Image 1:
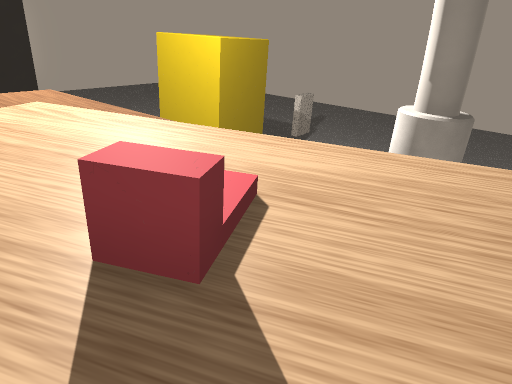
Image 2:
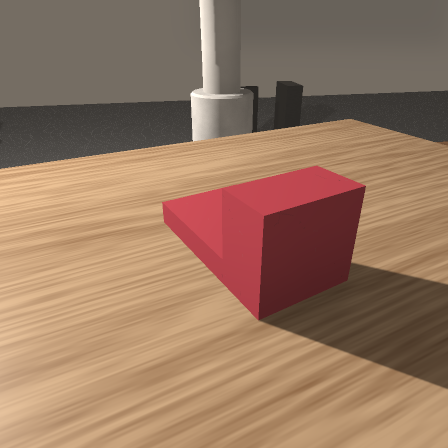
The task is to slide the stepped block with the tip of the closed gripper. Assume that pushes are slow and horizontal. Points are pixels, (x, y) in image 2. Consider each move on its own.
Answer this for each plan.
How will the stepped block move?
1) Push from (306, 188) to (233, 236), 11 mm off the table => It slides, and turns counterclockwise by about 35° (seen from above).
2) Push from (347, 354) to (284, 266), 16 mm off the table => It slides along with almost no turn.
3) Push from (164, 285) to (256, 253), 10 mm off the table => It slides, and turns counterclockwise by about 30° (seen from above).
